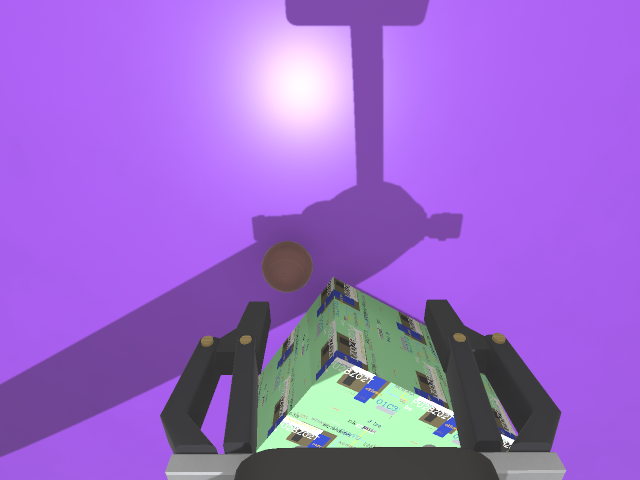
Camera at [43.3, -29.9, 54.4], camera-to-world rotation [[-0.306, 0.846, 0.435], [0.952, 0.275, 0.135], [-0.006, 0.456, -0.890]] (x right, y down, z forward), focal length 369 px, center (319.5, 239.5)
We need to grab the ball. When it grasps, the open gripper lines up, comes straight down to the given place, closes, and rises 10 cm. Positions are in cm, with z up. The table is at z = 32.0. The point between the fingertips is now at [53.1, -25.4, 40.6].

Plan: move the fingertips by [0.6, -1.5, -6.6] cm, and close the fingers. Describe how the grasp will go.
A finger catches its edge, and pushes it aside.

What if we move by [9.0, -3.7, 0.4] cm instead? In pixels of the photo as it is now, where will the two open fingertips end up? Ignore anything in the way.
[163, 424] and [294, 423]

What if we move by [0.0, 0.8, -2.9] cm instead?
[290, 281] and [424, 279]

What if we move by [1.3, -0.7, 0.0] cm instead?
[248, 329] and [398, 328]

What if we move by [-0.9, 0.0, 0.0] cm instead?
[274, 297] and [433, 295]

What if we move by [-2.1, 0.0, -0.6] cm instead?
[282, 269] and [441, 267]

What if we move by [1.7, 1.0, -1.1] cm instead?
[283, 328] and [423, 327]

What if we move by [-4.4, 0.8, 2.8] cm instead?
[312, 270] and [519, 268]

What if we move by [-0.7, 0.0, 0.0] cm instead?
[273, 300] and [431, 298]
